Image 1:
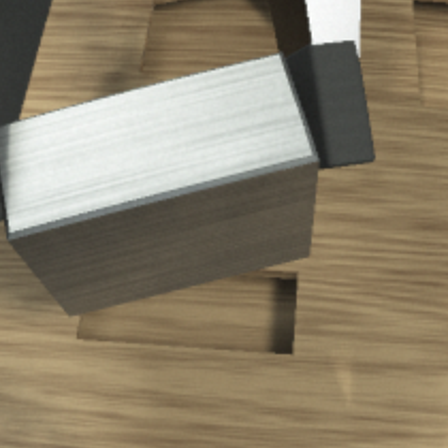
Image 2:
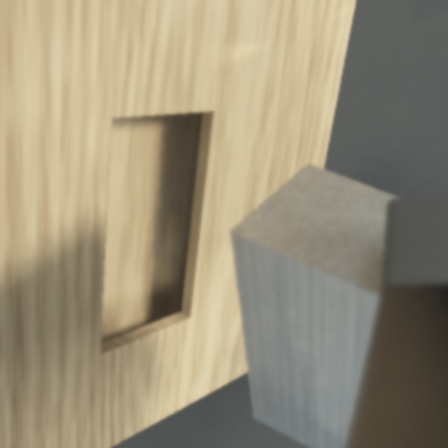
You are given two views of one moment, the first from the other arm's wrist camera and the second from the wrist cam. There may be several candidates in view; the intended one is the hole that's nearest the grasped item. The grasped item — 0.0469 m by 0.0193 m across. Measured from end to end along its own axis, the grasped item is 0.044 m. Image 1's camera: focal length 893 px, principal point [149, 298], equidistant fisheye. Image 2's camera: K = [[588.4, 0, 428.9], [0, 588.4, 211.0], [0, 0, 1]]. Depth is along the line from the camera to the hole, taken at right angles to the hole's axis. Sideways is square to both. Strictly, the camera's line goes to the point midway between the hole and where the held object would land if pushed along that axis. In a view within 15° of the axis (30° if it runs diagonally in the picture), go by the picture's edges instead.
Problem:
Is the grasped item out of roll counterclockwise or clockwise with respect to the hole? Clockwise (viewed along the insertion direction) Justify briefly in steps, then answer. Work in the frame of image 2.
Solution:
Across its leading end, its midline runs from [242, 334] to [304, 267]
Matched to the hole, that would run from [243, 320] to [303, 279]
So it's rolled about 19° counterclockwise
So: Counterclockwise
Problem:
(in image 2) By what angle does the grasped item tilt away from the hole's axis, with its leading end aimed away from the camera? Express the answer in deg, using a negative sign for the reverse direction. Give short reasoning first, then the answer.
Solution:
Leading end at [275, 298]
10 mm back along its center line: [324, 321]
If it were straight, that would be at [318, 325]
The difference has a component of 4.2 px away from the camera
At about 2.82 px/mm, that's 4.2 / 2.82 = 1.5 mm
Its tail end leans asin(1.5 / 10) = 9° that way, so its leading end points toward the camera
So: -9
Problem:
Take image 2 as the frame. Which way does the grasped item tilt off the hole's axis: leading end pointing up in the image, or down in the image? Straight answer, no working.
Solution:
Down
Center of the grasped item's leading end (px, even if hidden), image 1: [178, 242]
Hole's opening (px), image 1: [188, 305]
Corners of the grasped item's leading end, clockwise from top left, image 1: [57, 230], [279, 173], [304, 255], [73, 313]
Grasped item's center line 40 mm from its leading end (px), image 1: [150, 150]
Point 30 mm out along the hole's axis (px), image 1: [177, 234]
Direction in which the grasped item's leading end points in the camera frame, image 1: [0.13, 0.29, 0.95]
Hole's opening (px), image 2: [157, 233]
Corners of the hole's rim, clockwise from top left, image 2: [112, 117], [214, 110], [190, 317], [100, 354]
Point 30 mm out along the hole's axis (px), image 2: [267, 303]
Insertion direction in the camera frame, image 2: [-0.82, -0.39, 0.42]
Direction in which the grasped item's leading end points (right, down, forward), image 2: [-0.90, -0.35, 0.25]
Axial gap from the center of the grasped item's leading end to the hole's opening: 30.1 mm
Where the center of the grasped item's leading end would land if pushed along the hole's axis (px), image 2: [165, 228]
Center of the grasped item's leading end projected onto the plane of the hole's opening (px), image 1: [189, 312]
